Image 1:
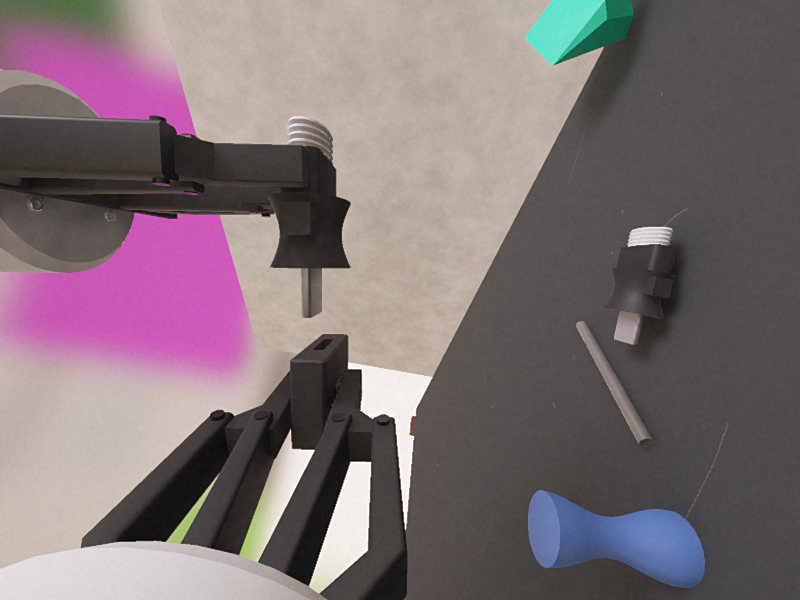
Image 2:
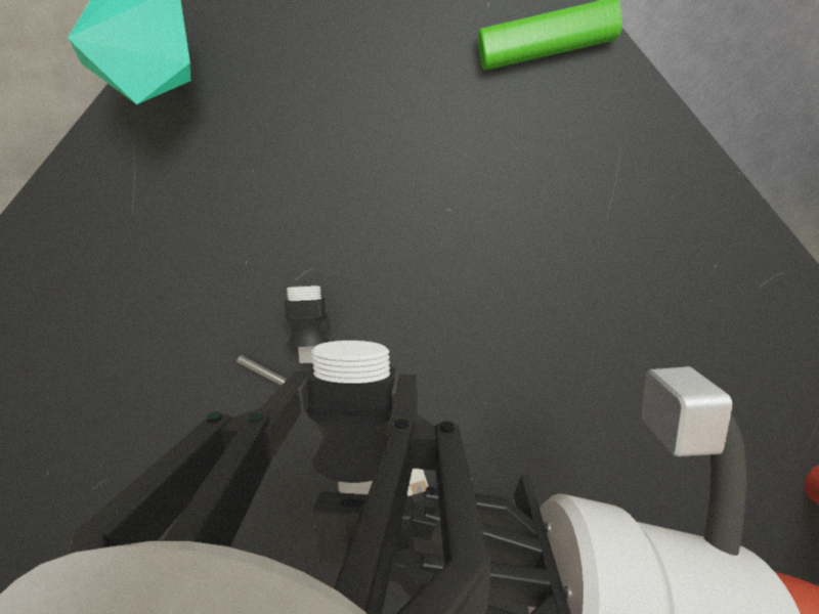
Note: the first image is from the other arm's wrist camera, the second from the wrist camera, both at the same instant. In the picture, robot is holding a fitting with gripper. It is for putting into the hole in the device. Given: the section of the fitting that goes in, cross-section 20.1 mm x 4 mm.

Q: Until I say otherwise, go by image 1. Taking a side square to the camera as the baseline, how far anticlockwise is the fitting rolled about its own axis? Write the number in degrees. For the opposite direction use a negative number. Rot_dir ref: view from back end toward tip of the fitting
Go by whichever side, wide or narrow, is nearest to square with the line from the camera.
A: -15
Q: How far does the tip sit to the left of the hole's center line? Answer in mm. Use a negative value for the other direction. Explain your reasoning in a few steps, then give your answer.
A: Tip at (312, 314), hole at (324, 344)
Gap along the axis ≈ 12.9 mm
Pushed straight in, it lands at (312, 344)
Its miss has a component of 11.3 px to the left
Scale that way ≈ 2.39 px/mm
Offset = 11.3 / 2.39 = 4.7 mm
=> 4.7
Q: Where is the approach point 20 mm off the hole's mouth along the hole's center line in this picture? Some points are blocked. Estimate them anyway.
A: (323, 297)
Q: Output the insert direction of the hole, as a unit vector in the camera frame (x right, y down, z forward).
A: [-0.01, 0.99, 0.10]
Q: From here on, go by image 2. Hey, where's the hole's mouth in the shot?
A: (360, 503)
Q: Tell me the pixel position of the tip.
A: (359, 490)
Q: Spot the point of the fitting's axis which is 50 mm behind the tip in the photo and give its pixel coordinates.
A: (353, 399)
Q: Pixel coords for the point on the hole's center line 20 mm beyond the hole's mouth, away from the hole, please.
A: (358, 471)
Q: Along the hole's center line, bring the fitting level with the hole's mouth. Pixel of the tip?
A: (360, 511)
